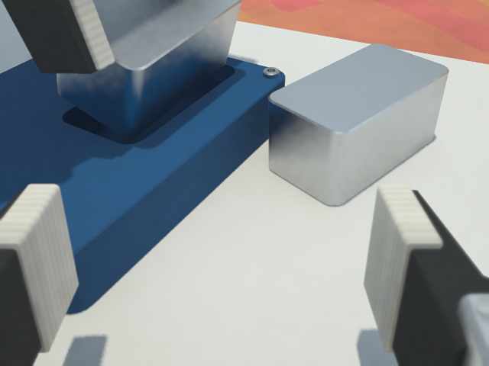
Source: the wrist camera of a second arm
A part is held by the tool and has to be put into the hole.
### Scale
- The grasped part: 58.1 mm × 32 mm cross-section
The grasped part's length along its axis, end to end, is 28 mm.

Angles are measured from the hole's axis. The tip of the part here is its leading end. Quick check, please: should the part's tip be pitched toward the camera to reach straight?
Yes

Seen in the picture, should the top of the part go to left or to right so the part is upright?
left

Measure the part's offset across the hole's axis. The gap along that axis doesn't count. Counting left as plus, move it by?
-0.9 mm

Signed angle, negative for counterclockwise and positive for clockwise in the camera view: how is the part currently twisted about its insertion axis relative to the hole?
-2°

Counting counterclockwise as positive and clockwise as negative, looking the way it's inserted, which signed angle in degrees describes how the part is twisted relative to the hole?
2°

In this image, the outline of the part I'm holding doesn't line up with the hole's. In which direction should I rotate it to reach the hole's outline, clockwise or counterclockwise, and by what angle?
Clockwise, 2°.
